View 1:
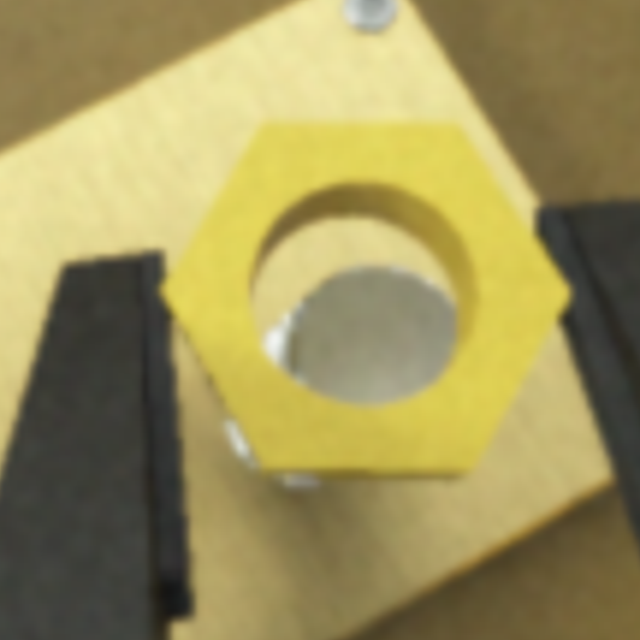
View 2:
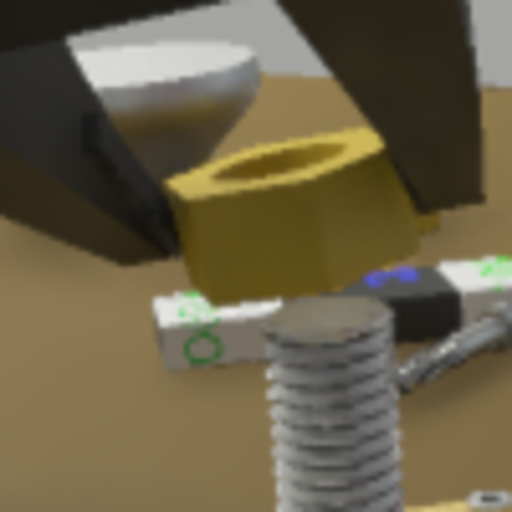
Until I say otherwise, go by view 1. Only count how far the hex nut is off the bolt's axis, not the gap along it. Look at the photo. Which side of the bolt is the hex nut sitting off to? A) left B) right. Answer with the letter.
A
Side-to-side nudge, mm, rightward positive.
3.3 mm
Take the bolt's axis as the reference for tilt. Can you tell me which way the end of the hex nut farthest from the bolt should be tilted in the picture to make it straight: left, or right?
Right
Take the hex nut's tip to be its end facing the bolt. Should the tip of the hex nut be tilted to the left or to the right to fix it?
The tip should be tilted to the left.
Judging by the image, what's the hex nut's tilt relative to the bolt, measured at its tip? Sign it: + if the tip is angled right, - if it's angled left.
8.1°
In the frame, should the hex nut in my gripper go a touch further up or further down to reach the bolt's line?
down
